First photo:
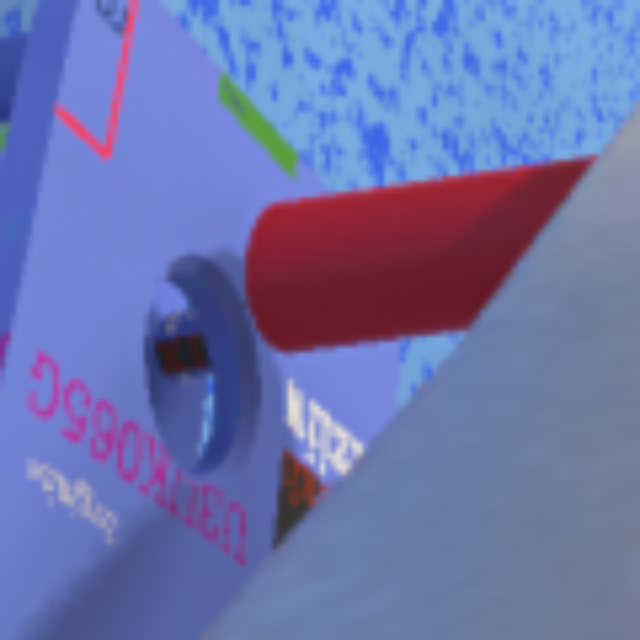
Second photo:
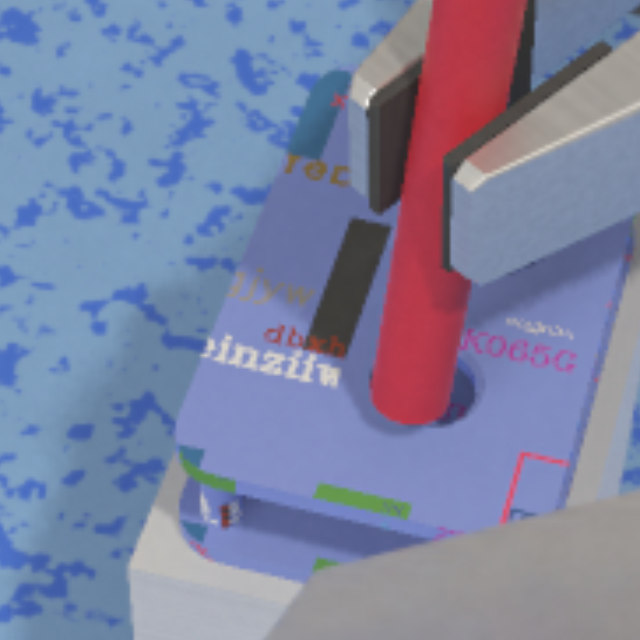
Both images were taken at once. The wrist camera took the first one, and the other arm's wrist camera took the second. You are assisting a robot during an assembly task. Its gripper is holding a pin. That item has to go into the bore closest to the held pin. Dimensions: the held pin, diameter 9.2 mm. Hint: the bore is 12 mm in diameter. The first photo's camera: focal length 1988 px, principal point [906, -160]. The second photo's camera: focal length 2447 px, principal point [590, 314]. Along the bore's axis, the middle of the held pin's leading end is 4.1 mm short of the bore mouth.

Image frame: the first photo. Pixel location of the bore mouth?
[205, 370]

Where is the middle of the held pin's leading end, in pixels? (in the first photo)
[286, 276]

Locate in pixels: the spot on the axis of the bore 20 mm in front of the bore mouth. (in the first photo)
[526, 302]

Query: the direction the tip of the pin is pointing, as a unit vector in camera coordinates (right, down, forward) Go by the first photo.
[-0.96, 0.17, 0.21]

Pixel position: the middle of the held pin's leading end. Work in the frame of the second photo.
[409, 395]

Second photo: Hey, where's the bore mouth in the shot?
[427, 382]

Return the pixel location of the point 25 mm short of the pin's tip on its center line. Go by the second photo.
[437, 238]

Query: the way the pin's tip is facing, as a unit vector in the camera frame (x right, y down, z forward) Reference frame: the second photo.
[-0.17, 0.70, 0.69]

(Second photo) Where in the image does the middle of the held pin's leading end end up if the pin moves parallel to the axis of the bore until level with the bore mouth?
[408, 417]

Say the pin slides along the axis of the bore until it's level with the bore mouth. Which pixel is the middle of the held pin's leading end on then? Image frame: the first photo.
[223, 290]

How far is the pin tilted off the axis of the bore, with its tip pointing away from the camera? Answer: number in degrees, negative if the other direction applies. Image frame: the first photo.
6

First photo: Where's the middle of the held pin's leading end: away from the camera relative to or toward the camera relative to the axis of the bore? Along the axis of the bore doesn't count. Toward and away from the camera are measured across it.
Away

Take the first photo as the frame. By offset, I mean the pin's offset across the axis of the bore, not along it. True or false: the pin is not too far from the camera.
False

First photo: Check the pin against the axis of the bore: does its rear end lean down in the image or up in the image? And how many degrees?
Down, 4°

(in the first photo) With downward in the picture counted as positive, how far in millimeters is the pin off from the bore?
-4.4 mm

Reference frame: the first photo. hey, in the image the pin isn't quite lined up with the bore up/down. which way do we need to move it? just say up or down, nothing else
down
